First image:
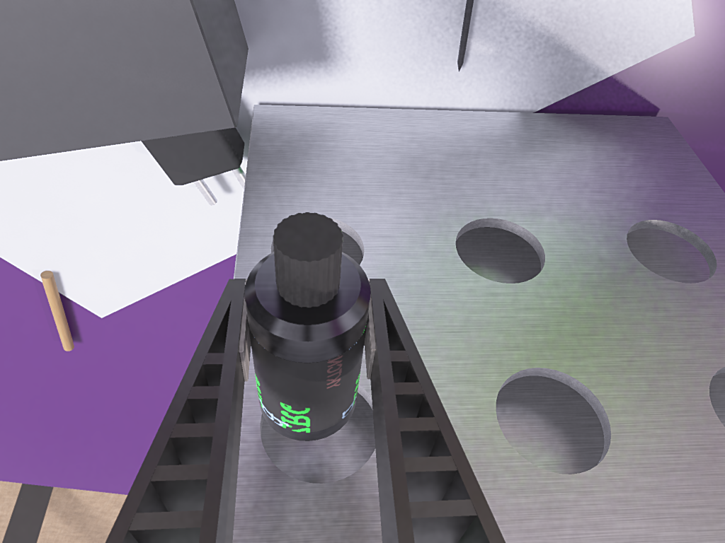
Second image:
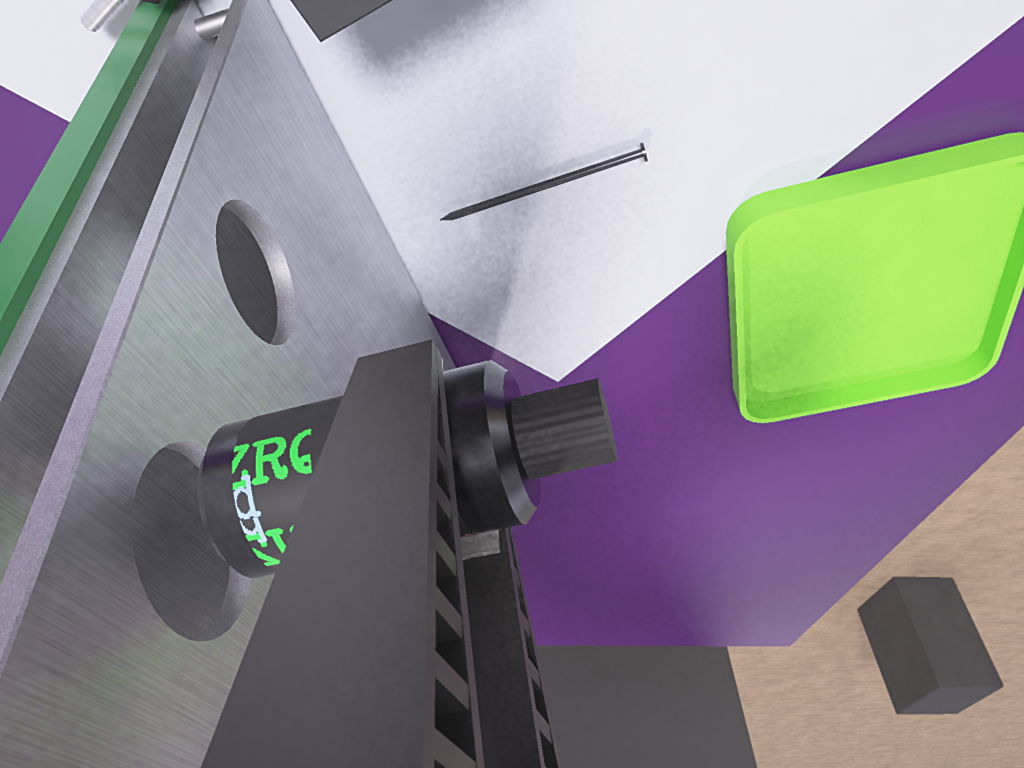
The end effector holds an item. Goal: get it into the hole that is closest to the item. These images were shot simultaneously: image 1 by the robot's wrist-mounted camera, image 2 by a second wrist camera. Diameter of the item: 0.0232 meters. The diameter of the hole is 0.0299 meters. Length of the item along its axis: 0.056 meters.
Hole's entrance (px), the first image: [320, 423]
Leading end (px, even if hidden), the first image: [308, 398]
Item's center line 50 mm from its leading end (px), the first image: [308, 260]
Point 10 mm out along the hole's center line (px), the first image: [321, 404]
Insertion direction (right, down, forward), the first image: [-0.07, 0.66, 0.75]
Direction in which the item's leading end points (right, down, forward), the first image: [-0.07, 0.66, 0.75]
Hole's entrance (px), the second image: [199, 538]
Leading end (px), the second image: [236, 501]
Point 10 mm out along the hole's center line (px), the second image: [259, 525]
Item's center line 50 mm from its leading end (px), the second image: [563, 429]
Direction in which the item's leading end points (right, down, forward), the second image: [-0.96, 0.23, 0.17]
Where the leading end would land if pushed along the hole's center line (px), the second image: [191, 511]
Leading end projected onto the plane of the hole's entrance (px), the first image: [308, 413]

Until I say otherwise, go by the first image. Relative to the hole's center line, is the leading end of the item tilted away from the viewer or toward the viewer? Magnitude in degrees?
0°

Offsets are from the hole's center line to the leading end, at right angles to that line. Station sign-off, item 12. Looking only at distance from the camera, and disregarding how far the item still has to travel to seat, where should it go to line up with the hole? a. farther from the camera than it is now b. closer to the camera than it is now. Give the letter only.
b

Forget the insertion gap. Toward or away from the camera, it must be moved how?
Toward the camera

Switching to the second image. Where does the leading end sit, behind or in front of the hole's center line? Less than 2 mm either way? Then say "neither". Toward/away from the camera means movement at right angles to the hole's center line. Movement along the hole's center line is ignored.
neither

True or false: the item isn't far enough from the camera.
True
